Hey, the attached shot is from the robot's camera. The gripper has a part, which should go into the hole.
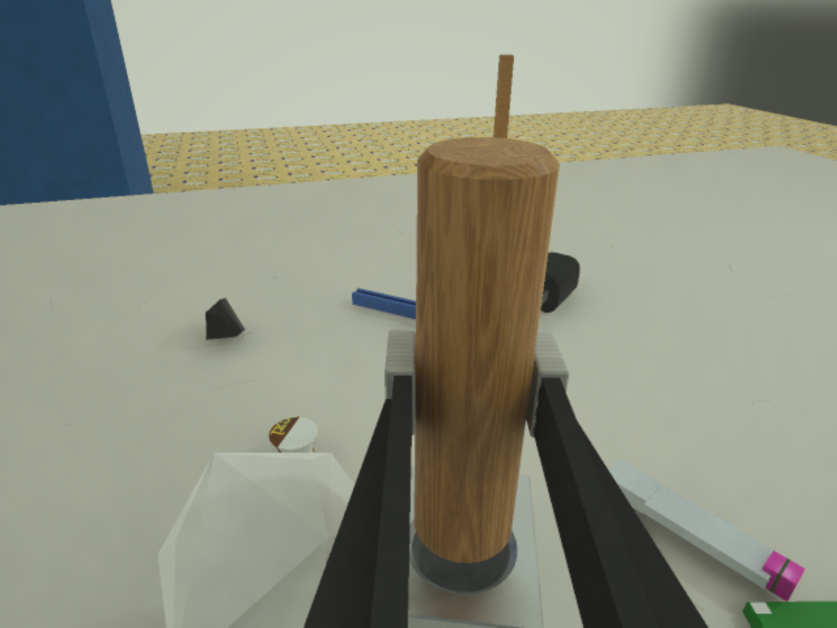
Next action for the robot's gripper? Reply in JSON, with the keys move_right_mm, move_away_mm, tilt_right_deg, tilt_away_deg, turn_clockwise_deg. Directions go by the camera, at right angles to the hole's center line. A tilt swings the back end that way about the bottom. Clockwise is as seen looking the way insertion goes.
{"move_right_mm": 0.0, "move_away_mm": 0.0, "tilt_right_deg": 0, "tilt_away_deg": 0, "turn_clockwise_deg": 0}
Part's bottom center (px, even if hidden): [462, 525]
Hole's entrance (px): [461, 543]
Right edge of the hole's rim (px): [510, 548]
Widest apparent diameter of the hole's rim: 99 px
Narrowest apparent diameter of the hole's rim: 81 px
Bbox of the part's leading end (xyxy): [420, 493, 503, 561]
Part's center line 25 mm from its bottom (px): [466, 460]
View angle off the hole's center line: 39.1°
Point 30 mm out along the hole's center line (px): [466, 467]
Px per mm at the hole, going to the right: 3.4
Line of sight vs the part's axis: 40.7°
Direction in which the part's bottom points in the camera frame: [0.00, 0.87, 0.49]
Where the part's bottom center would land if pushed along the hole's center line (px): [461, 543]
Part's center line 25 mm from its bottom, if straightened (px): [466, 460]
